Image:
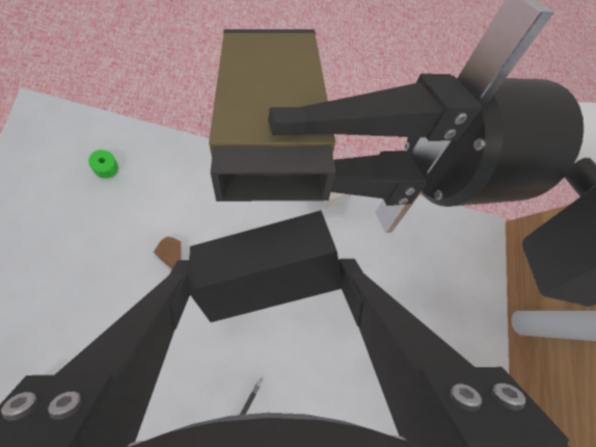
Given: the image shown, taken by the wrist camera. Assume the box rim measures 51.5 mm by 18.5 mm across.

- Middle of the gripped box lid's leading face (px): (261, 246)
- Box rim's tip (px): (272, 187)
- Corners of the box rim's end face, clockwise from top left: (209, 172), (335, 171), (328, 200), (215, 201)
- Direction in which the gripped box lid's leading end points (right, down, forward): [-0.14, -0.68, 0.72]
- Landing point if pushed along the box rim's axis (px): (261, 211)
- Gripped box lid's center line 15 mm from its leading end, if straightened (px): (261, 277)
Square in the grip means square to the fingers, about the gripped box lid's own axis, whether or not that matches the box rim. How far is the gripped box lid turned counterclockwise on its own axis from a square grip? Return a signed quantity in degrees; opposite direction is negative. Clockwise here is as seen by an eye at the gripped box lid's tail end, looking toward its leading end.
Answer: +14
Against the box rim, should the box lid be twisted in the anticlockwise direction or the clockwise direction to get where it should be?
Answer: clockwise
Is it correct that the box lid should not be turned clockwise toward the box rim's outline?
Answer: No
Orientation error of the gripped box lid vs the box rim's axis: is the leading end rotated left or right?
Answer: Left
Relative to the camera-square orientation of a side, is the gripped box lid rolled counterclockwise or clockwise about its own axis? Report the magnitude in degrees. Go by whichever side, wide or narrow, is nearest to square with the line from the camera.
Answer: 8 deg counterclockwise
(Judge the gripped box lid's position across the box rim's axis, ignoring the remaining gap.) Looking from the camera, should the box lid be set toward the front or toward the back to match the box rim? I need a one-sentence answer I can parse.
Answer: It should be set toward the front.
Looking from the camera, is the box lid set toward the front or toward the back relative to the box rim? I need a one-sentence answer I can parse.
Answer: It is set toward the back.
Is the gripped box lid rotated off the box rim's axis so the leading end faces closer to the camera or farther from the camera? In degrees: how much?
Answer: 12 deg farther
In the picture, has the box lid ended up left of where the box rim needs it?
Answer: Yes
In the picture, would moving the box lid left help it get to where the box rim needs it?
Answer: No
